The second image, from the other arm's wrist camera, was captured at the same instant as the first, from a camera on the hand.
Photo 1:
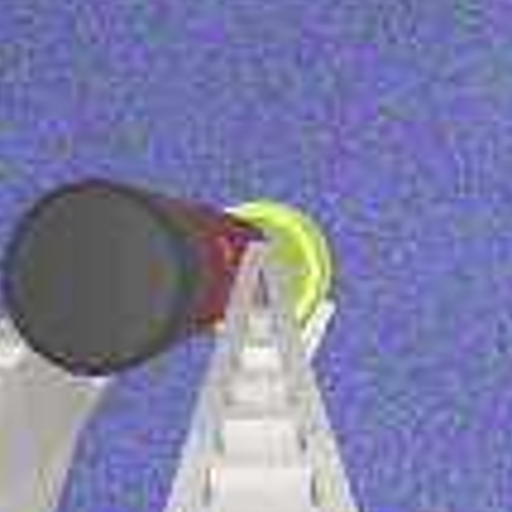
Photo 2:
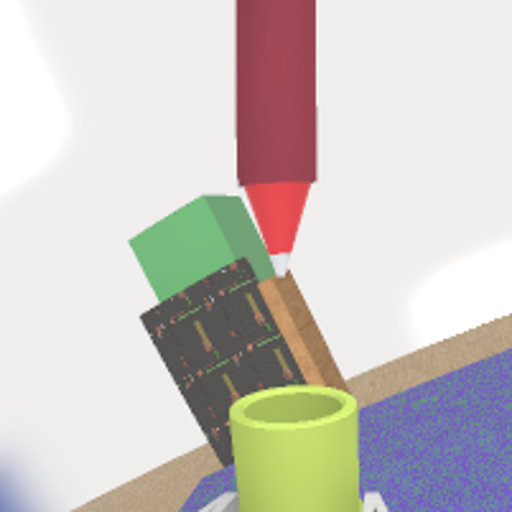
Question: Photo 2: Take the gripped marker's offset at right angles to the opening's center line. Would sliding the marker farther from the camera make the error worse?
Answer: Yes
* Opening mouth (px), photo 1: (251, 271)
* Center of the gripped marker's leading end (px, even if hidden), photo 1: (237, 261)
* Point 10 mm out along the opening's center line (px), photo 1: (247, 272)
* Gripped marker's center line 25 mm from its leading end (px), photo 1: (221, 263)
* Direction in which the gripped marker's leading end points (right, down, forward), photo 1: [0.01, 0.00, 1.00]
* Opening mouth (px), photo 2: (292, 404)
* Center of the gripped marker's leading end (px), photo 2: (281, 276)
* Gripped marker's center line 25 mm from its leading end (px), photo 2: (277, 159)
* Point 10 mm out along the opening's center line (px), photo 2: (290, 360)
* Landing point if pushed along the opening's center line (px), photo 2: (287, 401)
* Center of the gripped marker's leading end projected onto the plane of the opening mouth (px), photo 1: (251, 260)
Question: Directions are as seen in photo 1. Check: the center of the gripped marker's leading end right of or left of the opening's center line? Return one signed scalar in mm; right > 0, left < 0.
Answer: -0.1
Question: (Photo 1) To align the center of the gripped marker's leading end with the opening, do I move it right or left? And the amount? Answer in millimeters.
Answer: 0.1 mm right
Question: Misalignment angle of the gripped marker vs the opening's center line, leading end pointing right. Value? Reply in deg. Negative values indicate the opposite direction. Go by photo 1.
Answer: 0
